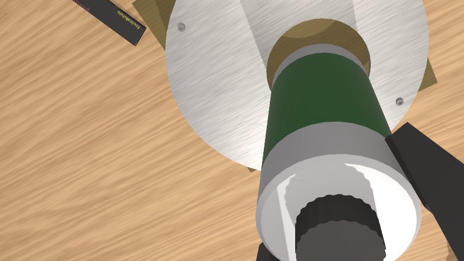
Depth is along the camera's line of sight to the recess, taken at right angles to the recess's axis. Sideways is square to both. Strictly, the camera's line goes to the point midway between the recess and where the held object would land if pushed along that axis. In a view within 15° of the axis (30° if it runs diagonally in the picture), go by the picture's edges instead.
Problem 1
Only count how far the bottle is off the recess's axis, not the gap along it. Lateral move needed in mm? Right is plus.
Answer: 2.7 mm
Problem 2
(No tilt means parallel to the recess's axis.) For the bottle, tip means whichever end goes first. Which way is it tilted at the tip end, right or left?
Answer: right
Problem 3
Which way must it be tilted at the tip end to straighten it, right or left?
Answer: left
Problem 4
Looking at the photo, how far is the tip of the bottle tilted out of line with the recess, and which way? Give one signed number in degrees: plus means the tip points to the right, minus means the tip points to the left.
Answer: 4°
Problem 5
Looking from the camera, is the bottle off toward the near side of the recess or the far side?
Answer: Far side
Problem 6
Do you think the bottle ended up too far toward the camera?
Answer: No
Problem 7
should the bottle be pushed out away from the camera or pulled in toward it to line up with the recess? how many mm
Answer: pulled in toward the camera, 5.4 mm
